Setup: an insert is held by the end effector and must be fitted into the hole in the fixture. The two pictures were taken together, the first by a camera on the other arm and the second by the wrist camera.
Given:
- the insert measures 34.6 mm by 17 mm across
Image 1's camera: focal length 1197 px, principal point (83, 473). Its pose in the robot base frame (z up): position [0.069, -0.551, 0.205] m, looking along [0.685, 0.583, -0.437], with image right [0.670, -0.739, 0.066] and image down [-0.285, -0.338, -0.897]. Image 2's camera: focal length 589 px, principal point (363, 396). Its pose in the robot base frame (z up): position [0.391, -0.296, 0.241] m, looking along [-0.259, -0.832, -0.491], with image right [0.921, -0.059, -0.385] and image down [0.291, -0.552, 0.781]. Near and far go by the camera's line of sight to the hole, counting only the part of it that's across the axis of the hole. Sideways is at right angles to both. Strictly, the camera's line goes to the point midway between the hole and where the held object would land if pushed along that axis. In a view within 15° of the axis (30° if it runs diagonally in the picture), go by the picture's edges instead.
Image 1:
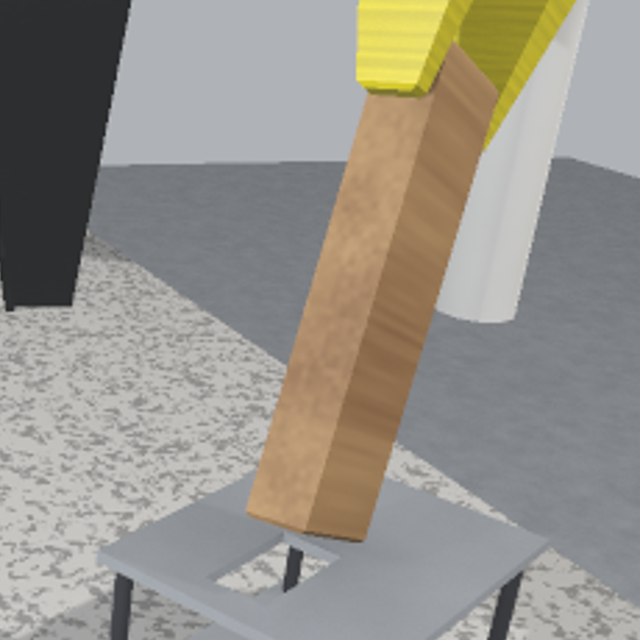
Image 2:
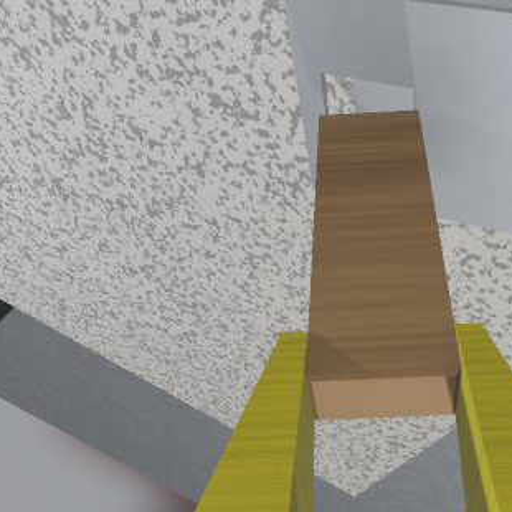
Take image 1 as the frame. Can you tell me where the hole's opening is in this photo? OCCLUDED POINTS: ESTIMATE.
(274, 566)
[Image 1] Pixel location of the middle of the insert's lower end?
(305, 530)
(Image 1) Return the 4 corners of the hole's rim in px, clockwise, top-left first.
(205, 576), (284, 531), (341, 556), (264, 605)
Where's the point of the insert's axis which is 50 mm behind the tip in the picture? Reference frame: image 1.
(362, 340)
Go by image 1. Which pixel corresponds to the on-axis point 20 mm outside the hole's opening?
(285, 497)
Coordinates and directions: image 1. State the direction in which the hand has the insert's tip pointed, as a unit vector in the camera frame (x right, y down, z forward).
[-0.27, 0.96, 0.07]
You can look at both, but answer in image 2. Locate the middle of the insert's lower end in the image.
(369, 134)
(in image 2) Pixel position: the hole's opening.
(367, 105)
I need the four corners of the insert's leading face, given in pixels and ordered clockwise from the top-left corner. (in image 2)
(323, 116), (414, 111), (413, 151), (326, 156)
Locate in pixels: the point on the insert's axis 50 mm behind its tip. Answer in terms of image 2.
(374, 216)
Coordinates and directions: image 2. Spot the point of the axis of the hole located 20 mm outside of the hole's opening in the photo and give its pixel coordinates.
(345, 136)
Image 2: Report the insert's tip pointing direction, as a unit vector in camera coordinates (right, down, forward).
[-0.02, -0.78, 0.62]
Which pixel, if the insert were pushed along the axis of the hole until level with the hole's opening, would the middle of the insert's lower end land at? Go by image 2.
(380, 118)
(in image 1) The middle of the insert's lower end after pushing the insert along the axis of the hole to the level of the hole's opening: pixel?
(299, 566)
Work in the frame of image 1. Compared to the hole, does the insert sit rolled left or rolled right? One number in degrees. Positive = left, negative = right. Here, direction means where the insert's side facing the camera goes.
0
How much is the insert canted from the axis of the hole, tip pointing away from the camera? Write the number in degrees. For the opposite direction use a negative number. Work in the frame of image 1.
-24
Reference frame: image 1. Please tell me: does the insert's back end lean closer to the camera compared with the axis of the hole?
no
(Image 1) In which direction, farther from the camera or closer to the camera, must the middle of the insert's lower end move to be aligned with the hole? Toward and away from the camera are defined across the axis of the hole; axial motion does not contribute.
closer
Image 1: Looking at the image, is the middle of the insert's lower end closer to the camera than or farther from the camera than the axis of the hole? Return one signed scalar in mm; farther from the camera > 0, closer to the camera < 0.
+2.4
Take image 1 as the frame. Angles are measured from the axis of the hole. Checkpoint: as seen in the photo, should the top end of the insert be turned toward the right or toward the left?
left
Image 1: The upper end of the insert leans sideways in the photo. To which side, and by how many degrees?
Right, 7°
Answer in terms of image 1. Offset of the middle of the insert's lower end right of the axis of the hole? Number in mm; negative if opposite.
+6.1
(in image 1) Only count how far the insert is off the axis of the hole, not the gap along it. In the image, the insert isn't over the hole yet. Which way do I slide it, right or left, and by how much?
Left, 6.1 mm
